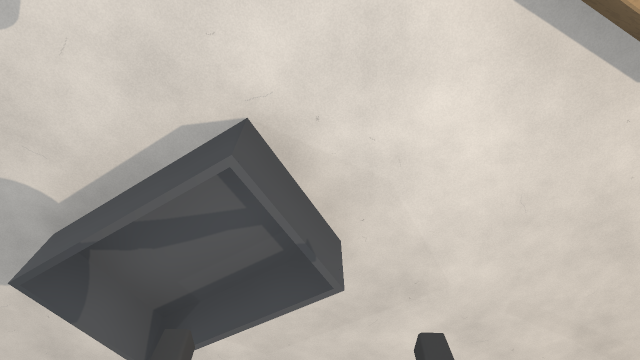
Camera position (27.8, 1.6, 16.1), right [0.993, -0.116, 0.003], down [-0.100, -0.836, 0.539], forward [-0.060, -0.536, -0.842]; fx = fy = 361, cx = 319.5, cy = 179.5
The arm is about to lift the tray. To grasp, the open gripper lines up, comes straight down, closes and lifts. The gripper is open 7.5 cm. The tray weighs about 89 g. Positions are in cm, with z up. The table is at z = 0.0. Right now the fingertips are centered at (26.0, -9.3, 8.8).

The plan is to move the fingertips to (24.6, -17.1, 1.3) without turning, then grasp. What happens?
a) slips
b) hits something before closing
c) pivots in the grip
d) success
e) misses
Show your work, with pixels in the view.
Open fingertips: (245, 307) and (364, 309)
Their height above the table: 1.3 cm
Way in: a finger hits the tray at (222, 335).
Answer: b

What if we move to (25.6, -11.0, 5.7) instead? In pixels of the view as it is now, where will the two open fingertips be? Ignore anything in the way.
(217, 299) and (390, 301)

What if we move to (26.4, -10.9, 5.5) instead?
(234, 292) and (406, 295)
